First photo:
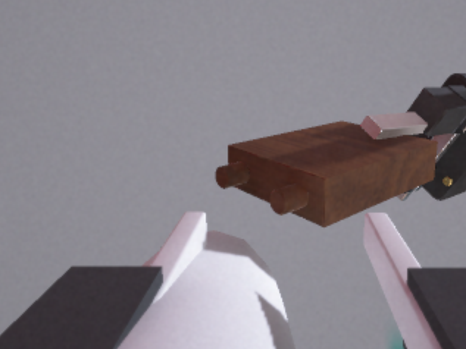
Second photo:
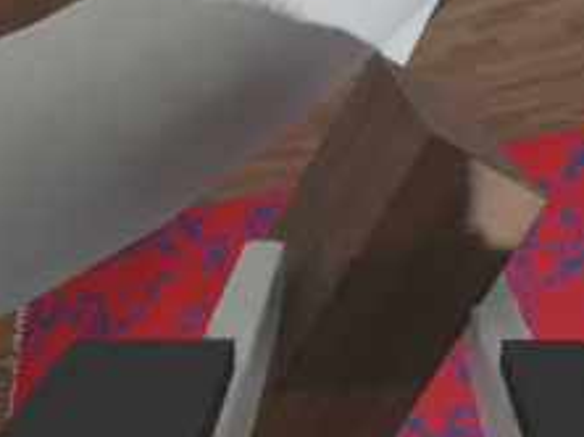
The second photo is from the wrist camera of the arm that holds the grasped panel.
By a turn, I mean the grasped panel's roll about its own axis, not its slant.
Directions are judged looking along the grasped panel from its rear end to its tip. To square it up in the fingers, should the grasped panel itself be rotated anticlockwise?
Yes
